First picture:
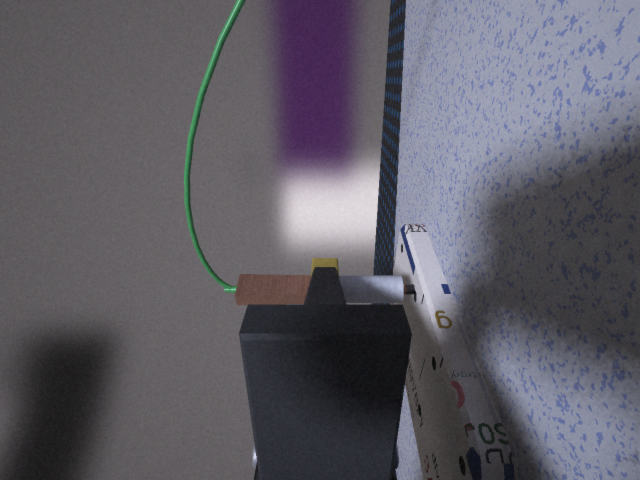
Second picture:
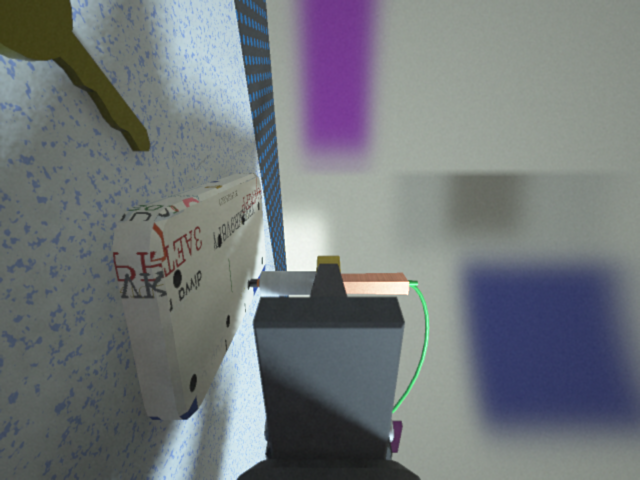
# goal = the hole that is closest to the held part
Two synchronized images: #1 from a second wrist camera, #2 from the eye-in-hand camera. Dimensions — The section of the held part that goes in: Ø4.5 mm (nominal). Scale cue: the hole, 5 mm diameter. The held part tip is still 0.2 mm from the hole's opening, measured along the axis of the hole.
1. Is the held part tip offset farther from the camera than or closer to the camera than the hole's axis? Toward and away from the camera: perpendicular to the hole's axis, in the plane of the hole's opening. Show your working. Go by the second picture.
The second picture: tip at [250, 283], hole at [248, 284]
The first picture: tip at [413, 289], hole at [415, 296]
Let g be the gap along the axis, d the offset away from the second picture's camera, and s the offset downward in the second picture
s ≈ -0.8 mm
In the second picture it looks 1.0 mm out along the axis: 0.97 g + 0.24 d = 1.0
In the first picture it looks -3.0 mm across the axis (down is positive): -0.94 d - 0.33 s = -3.0
Solving: g = 0.2 mm, d = 3.5 mm
So: Farther
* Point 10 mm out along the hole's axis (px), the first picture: [392, 296]
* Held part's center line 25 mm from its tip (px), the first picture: [357, 289]
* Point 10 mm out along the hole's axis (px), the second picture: [268, 284]
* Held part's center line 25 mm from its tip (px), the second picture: [300, 283]
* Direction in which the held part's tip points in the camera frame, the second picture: [-1.00, 0.00, 0.01]
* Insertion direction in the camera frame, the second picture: [-1.00, 0.00, 0.01]
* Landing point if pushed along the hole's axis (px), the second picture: [250, 283]
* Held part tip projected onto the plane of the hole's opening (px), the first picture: [413, 289]
